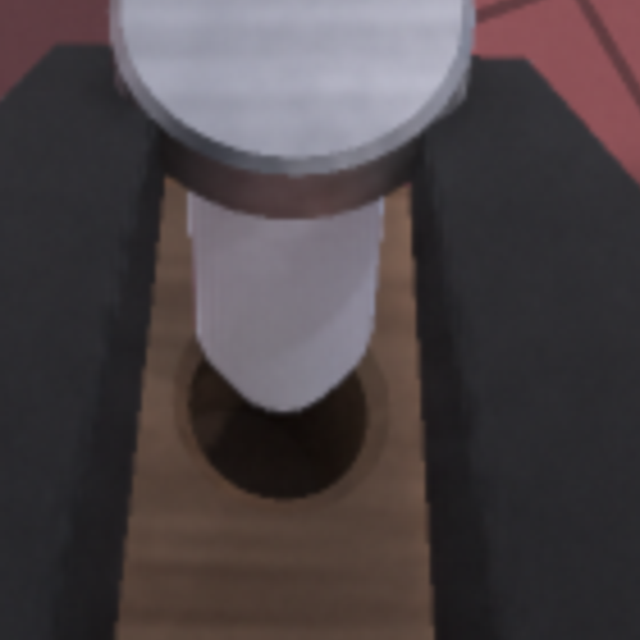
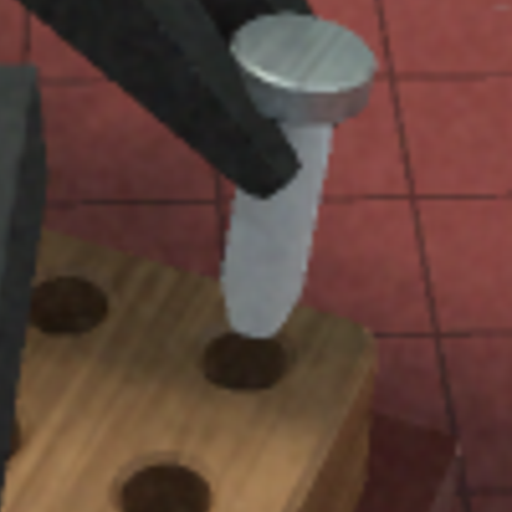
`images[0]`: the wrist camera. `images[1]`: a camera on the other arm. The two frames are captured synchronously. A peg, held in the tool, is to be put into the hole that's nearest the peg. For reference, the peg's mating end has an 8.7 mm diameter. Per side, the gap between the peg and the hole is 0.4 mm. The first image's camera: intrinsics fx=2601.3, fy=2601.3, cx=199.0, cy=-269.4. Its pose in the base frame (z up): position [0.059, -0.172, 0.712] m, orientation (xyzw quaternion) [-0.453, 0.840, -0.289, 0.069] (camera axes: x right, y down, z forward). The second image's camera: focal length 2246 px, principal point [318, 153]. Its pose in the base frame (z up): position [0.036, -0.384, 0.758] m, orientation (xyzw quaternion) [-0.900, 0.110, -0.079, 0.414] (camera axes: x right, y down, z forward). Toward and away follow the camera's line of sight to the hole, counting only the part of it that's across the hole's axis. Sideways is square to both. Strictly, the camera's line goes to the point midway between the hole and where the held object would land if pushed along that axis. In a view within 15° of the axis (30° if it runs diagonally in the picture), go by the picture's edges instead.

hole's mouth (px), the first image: [281, 402]
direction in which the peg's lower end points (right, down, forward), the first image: [0.01, 0.60, 0.80]
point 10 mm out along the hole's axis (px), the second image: [247, 287]

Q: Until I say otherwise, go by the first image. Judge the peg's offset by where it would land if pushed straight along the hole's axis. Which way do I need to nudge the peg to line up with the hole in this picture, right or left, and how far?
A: Right, 1.0 mm

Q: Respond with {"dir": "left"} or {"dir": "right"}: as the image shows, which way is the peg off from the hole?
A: {"dir": "left"}
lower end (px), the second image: [254, 321]

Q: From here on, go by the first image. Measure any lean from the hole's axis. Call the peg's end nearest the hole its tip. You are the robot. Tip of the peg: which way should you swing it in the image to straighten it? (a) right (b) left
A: b

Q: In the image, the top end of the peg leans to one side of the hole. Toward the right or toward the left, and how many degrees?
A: Toward the left, 10°
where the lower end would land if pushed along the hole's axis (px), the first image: [267, 388]
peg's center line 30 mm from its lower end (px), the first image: [290, 58]
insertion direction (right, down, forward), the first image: [-0.15, 0.55, 0.82]
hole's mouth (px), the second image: [244, 354]
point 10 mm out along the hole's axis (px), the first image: [317, 333]
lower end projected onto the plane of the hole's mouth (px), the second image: [253, 351]
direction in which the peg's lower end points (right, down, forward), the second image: [-0.16, 0.83, 0.53]
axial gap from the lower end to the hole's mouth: 4.6 mm
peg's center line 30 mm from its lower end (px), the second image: [297, 85]

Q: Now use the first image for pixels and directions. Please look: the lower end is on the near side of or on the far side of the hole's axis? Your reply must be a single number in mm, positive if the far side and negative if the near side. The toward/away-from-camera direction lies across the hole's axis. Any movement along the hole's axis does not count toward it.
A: 0.3
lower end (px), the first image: [282, 357]
